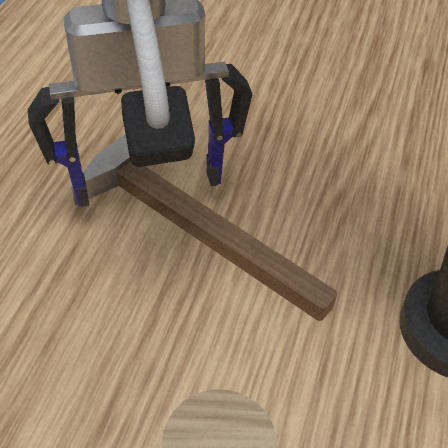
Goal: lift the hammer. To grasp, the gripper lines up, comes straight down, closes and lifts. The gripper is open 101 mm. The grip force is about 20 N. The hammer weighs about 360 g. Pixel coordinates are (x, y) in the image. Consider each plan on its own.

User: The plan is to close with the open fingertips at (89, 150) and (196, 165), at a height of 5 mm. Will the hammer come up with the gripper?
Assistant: Yes.

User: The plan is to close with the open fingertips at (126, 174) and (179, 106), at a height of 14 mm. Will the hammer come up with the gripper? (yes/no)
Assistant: no

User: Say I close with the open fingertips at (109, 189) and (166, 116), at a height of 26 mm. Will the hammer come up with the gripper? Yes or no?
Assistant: No

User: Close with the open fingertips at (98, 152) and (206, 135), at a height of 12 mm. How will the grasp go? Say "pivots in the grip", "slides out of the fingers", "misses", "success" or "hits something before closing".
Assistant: slides out of the fingers

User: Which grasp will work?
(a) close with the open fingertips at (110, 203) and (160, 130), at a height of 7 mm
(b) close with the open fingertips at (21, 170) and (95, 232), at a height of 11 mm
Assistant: (a)

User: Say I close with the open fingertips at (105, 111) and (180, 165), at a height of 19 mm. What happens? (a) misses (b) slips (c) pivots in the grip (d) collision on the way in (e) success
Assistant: e

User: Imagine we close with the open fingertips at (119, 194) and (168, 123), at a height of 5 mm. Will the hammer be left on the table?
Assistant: No.

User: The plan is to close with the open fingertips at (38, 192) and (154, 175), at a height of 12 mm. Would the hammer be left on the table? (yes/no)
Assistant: yes
